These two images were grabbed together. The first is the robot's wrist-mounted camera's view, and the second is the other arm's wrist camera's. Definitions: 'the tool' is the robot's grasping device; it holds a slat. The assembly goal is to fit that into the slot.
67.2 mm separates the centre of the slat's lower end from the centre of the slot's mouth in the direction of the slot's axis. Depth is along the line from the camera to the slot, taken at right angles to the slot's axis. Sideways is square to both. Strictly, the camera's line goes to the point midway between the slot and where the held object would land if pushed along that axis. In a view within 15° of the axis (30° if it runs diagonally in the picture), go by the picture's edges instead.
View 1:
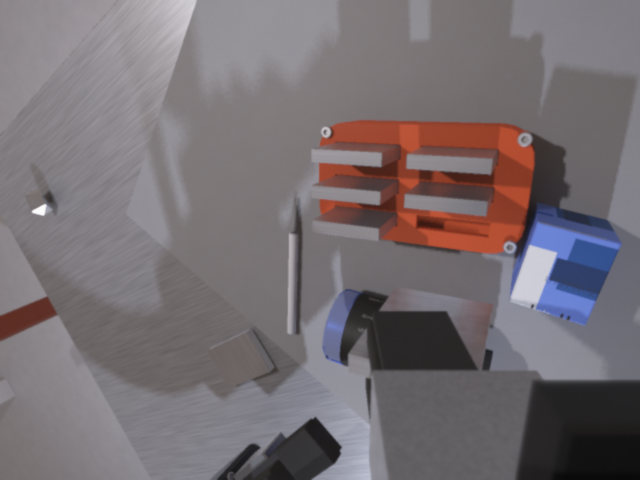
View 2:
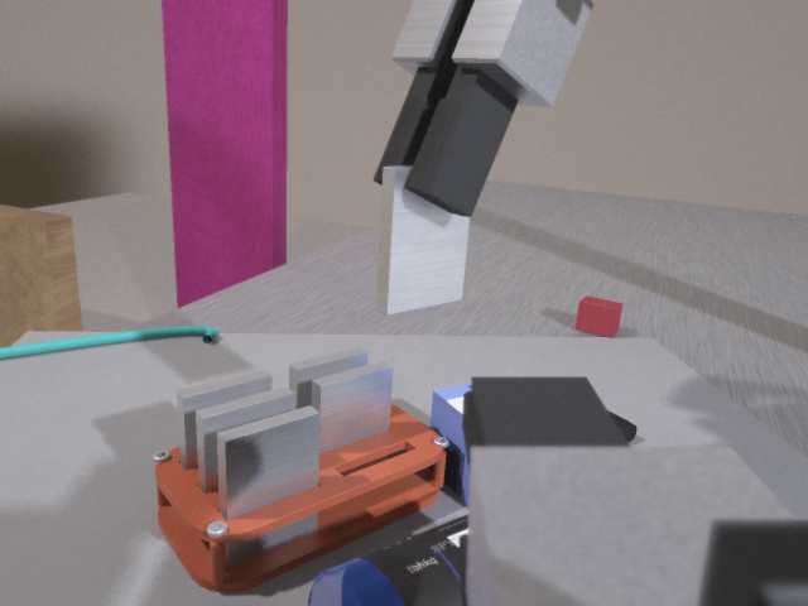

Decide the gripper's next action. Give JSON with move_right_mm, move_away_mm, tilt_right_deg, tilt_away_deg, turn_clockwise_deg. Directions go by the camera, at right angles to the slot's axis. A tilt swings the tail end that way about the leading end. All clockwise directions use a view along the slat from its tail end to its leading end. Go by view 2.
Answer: {"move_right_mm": -13.2, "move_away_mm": 3.2, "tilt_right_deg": 0, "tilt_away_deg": 0, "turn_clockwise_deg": 0}
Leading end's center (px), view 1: (441, 302)
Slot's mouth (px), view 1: (451, 225)
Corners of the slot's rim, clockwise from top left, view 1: (417, 215), (490, 223), (488, 237), (416, 228)
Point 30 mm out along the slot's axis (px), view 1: (440, 243)
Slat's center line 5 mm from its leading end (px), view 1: (439, 308)
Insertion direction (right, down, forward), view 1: [0.41, -0.28, 0.87]
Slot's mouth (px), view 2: (376, 457)
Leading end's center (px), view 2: (420, 304)
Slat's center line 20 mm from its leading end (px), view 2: (424, 252)
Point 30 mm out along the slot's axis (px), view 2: (380, 390)
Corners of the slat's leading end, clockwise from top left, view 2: (375, 310), (450, 295), (461, 299), (387, 315)
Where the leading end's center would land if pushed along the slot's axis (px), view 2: (408, 463)
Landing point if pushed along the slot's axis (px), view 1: (465, 247)
